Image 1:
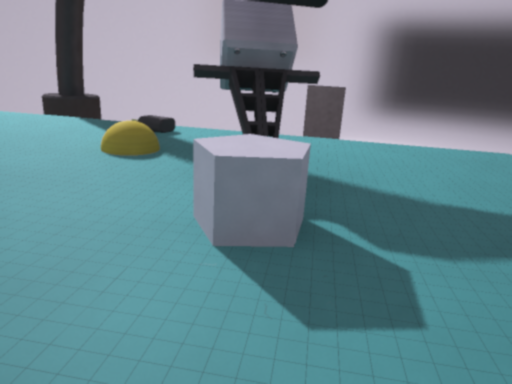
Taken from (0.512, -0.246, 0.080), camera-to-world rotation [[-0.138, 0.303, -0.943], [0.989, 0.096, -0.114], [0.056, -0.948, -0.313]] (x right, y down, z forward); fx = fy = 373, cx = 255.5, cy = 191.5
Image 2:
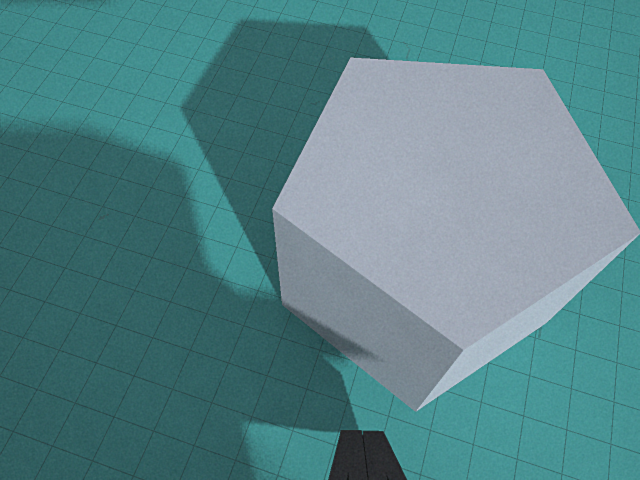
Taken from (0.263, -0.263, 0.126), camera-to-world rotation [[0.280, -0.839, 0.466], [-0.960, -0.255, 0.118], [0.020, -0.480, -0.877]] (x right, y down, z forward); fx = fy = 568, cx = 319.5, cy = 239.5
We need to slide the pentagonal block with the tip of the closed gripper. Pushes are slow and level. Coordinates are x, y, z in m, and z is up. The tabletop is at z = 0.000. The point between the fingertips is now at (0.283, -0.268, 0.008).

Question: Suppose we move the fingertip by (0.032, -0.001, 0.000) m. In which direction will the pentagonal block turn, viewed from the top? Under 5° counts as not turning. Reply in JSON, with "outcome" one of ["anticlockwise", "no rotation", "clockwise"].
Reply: {"outcome": "no rotation"}

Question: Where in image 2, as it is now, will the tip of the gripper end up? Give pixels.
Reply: (399, 303)
